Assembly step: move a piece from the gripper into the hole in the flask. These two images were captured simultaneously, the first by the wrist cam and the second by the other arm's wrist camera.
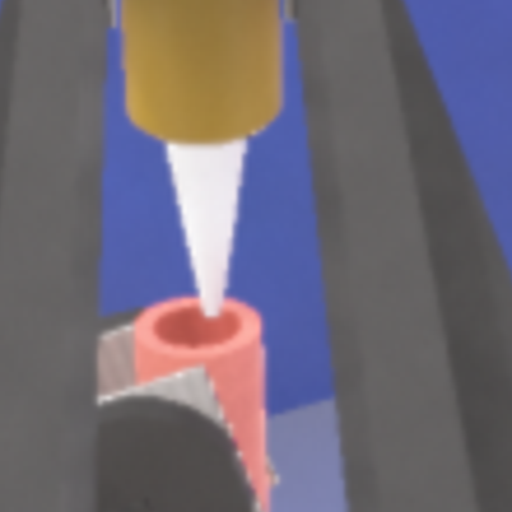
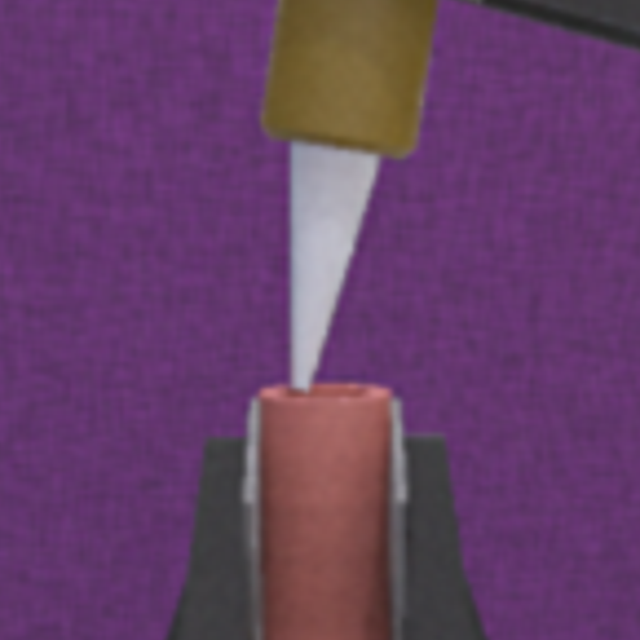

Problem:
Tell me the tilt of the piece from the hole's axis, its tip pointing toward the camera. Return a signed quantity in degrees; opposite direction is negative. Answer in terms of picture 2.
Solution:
+0.3
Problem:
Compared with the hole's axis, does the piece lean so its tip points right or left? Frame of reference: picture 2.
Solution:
left
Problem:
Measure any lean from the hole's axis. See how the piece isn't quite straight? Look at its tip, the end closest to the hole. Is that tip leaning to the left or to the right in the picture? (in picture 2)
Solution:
Left
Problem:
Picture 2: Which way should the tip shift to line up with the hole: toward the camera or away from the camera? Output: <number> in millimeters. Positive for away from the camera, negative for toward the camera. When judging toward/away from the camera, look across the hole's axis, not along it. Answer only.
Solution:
-1.3
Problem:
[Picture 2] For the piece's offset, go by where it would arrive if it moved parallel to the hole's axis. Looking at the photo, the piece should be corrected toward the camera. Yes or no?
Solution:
Yes
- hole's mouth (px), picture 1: x=197, y=326
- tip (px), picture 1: x=212, y=312
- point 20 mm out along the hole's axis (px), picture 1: x=188, y=112
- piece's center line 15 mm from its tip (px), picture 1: x=206, y=166
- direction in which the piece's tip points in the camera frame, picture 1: [0.03, 0.92, 0.39]
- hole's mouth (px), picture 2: x=324, y=392
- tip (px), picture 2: x=300, y=387
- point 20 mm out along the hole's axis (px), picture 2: x=323, y=153
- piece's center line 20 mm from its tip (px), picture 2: x=335, y=153
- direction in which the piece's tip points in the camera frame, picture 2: [-0.15, 0.98, 0.16]
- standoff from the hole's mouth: 0.2 mm
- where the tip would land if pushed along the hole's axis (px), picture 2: x=300, y=390
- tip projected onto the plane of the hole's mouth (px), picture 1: x=212, y=314
